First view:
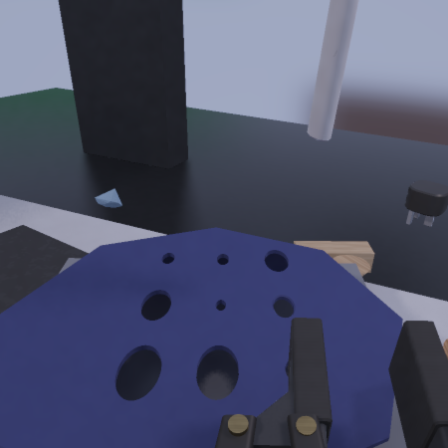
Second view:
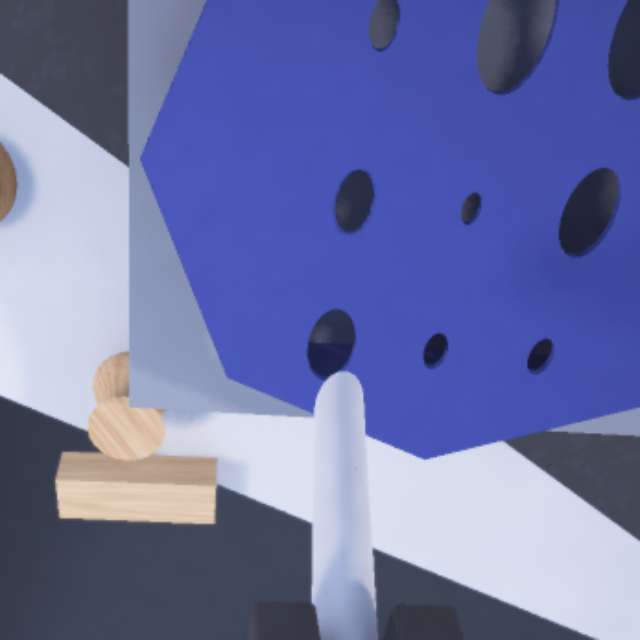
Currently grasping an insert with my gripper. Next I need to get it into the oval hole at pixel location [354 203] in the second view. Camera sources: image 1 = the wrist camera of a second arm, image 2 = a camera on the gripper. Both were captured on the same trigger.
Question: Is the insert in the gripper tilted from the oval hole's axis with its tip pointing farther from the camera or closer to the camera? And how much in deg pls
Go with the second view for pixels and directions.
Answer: 1° farther

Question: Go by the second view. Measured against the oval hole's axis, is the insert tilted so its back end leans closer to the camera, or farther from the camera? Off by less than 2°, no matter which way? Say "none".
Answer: none

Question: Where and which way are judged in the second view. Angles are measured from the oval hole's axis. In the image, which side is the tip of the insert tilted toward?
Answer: Right

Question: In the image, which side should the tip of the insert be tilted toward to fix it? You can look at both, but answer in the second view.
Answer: Left

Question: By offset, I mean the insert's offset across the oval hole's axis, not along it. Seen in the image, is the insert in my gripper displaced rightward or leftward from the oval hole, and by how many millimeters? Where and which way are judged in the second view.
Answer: Leftward, 11.7 mm

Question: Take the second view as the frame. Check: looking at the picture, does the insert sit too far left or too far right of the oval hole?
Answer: Too far left

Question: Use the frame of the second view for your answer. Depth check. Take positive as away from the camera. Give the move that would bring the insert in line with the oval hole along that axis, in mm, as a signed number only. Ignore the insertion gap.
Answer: -6.8

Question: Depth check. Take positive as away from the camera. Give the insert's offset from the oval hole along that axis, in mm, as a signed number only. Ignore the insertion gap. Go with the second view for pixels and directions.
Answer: +6.8
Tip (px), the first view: (318, 135)
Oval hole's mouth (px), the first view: (283, 305)
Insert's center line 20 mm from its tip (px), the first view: (328, 83)
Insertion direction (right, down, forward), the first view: [-0.06, 0.85, 0.53]
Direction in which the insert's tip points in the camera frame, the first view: [-0.13, 0.85, 0.52]
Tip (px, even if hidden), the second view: (338, 405)
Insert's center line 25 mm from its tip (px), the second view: (340, 483)
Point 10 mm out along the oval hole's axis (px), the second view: (358, 219)
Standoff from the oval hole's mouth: 78.2 mm
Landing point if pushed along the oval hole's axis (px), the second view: (314, 238)
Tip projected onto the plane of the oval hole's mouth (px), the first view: (299, 293)

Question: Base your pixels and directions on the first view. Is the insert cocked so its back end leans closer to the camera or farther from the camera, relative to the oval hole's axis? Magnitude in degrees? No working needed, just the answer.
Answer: 1° farther
